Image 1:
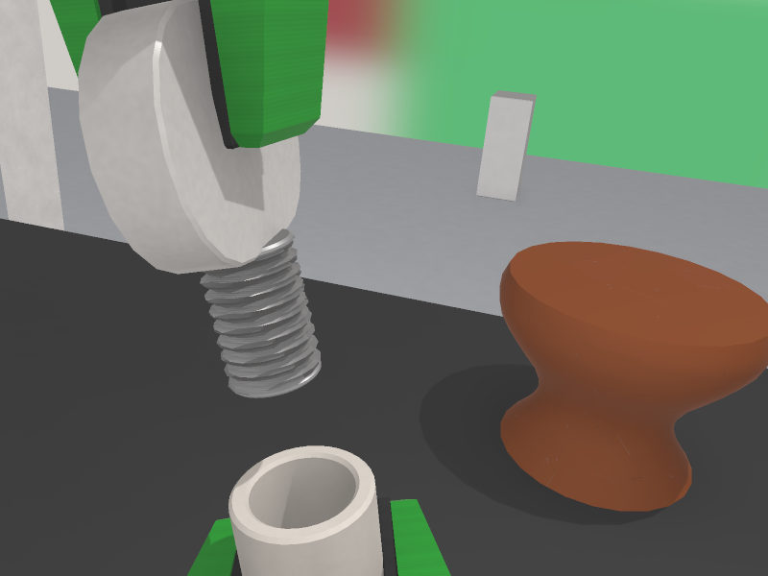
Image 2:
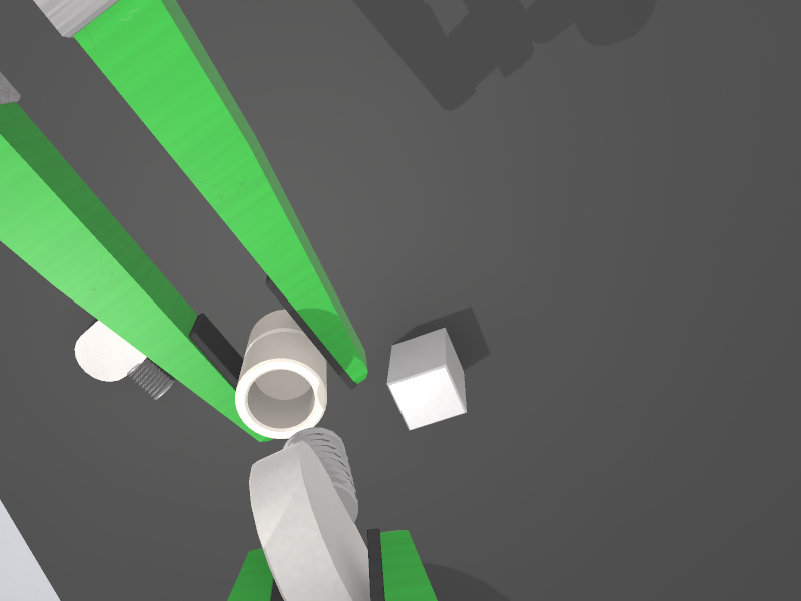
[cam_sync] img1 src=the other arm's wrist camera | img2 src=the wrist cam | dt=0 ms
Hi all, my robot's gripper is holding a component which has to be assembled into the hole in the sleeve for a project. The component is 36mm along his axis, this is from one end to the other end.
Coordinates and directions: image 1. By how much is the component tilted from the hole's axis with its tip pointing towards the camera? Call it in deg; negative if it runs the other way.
3
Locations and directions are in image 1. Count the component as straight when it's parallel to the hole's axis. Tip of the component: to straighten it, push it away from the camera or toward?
Away
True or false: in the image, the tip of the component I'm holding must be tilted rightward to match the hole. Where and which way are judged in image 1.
False
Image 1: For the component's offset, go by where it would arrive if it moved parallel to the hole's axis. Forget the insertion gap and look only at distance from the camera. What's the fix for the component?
Move it toward the camera.
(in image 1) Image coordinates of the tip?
(276, 375)
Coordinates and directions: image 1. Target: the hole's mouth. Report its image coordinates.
(302, 487)
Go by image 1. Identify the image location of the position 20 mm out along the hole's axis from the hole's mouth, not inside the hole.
(274, 305)
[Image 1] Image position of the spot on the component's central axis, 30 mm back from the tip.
(202, 77)
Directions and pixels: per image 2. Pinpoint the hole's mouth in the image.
(281, 400)
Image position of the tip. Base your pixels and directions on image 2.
(313, 453)
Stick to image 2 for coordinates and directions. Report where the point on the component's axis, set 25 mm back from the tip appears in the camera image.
(331, 568)
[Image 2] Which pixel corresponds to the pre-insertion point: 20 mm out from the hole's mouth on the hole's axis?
(273, 472)
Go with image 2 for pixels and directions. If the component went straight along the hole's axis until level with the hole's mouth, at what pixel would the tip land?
(314, 422)
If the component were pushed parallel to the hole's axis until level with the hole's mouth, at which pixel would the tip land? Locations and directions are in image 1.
(288, 451)
